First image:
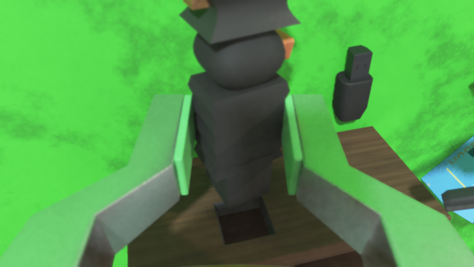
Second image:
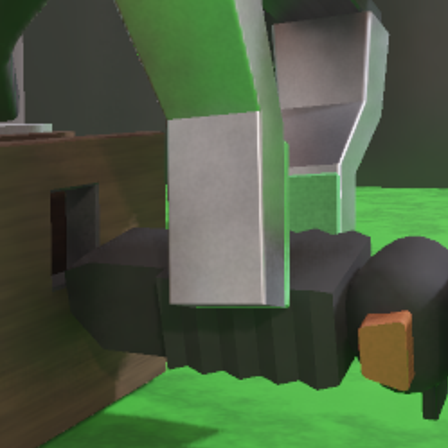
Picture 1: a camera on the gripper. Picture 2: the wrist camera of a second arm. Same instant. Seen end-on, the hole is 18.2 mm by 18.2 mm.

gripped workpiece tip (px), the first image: [237, 198]
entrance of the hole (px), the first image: [243, 218]
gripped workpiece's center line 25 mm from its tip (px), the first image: [237, 151]
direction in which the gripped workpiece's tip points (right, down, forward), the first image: [-0.01, 0.78, 0.63]
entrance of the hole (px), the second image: [76, 235]
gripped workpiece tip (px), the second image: [78, 283]
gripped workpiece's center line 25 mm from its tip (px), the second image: [195, 293]
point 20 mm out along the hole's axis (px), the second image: [169, 240]
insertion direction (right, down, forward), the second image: [-0.88, -0.03, 0.48]
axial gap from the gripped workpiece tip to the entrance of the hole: 0.000 m
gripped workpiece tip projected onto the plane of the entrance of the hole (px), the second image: [77, 282]
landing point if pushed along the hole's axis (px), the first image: [237, 199]
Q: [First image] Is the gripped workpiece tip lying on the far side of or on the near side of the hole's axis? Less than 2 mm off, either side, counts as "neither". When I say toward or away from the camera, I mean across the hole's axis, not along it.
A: far side
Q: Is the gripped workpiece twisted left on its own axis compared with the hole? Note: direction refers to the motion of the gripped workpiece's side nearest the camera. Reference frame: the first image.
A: no
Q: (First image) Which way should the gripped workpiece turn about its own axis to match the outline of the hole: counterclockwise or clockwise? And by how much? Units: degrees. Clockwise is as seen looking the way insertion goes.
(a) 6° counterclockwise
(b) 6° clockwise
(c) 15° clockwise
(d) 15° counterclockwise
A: c
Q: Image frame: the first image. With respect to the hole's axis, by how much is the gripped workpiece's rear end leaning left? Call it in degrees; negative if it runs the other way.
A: -2
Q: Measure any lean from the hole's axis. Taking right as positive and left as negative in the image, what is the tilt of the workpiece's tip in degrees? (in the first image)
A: -2°
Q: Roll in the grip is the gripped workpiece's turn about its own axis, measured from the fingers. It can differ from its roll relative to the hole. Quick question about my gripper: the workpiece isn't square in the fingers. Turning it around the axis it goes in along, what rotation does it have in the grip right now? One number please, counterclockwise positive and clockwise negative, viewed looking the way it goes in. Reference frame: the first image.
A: 28°
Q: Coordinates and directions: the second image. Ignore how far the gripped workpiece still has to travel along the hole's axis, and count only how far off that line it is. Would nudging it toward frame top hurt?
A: No
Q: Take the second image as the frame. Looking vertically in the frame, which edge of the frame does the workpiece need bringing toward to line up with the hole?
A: The top edge
